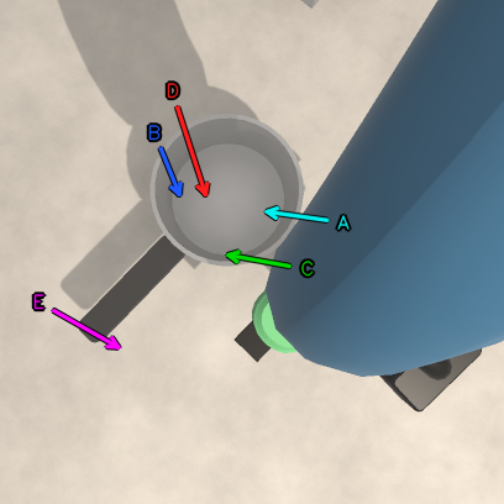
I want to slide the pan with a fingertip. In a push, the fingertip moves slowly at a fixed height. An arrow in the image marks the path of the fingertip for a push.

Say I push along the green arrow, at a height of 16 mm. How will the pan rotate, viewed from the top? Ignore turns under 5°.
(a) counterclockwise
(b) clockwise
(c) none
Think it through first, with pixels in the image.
The push goes from (289, 266) to (228, 255).
In the image, it goes mostly left.
The center of mass is at (221, 201).
The push's line passes below the center of mass.
Pushing left, below the center of mass, turns it clockwise.
Answer: b
